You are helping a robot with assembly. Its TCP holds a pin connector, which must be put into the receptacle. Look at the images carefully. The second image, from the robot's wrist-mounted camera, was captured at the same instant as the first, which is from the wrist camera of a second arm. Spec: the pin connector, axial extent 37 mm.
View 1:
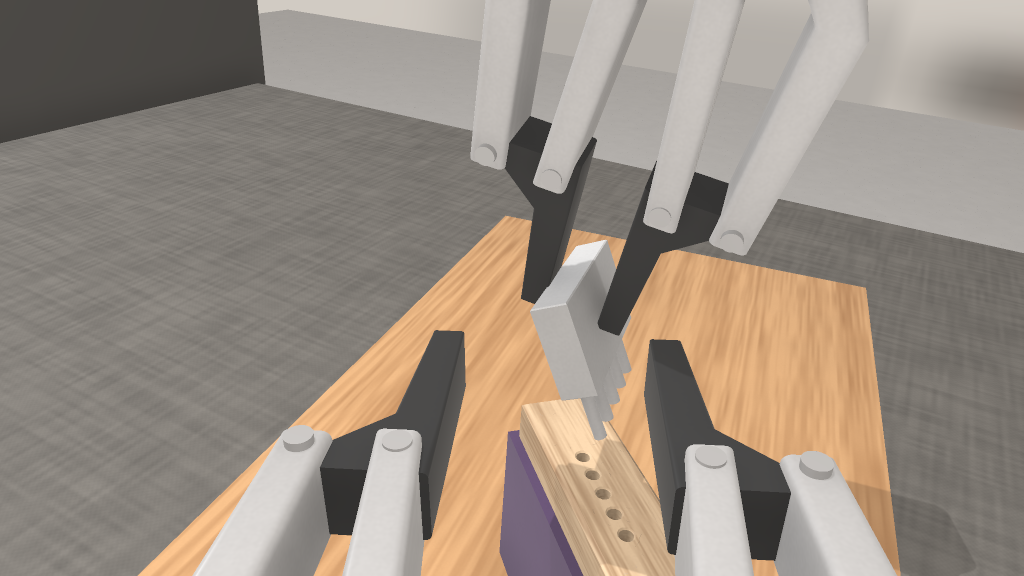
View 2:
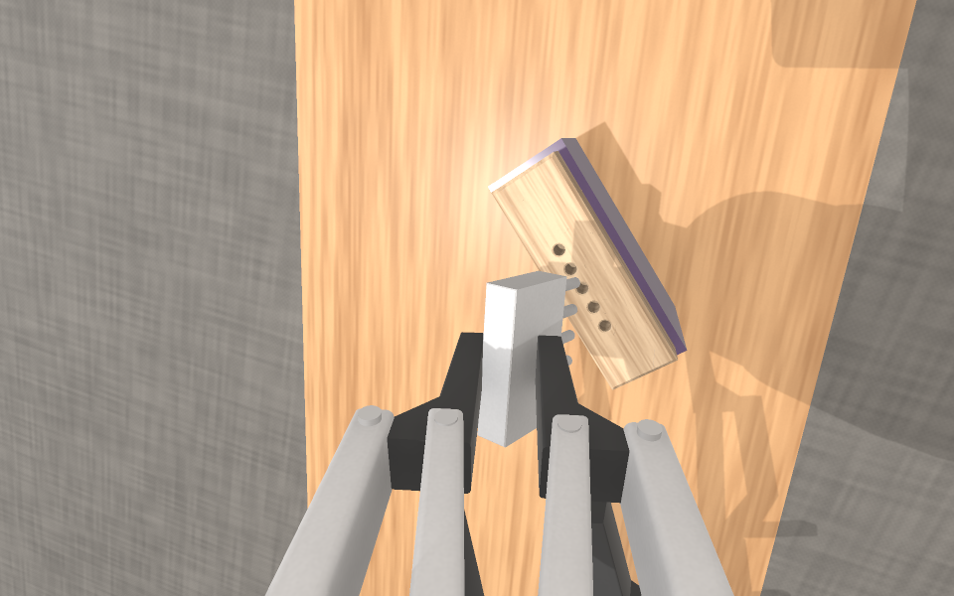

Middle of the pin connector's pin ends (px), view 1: (614, 401)
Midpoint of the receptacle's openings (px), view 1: (603, 492)
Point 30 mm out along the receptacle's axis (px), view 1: (616, 409)
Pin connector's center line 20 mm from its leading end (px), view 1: (591, 333)
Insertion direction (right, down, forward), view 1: [-0.06, 0.88, 0.48]
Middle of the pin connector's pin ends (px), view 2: (570, 334)
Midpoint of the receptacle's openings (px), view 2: (582, 288)
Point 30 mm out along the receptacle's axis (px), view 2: (574, 313)
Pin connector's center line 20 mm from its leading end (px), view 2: (533, 350)
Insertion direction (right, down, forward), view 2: [0.25, -0.27, 0.93]
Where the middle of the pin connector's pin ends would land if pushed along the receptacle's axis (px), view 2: (580, 301)
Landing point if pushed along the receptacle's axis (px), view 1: (598, 504)

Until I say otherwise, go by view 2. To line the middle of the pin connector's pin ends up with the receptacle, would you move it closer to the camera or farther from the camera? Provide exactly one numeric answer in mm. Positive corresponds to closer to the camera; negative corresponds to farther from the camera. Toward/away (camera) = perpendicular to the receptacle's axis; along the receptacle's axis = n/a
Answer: 4.9

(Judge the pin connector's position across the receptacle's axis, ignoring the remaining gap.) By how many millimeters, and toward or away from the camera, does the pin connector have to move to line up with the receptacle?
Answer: 4.9 mm toward the camera.

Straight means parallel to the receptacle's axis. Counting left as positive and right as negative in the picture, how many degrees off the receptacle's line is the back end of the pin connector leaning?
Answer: 24°

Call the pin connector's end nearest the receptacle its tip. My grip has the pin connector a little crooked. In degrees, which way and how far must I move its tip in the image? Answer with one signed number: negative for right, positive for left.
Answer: 24°

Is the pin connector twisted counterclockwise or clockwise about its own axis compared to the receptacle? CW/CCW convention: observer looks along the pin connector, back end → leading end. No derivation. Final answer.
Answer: Clockwise

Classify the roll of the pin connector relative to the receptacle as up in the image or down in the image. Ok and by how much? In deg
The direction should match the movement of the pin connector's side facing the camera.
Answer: 35° down

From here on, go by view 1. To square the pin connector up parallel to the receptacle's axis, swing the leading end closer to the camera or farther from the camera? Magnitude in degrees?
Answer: 5° farther

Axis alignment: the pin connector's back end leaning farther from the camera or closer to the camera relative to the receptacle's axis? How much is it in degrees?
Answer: 5° farther
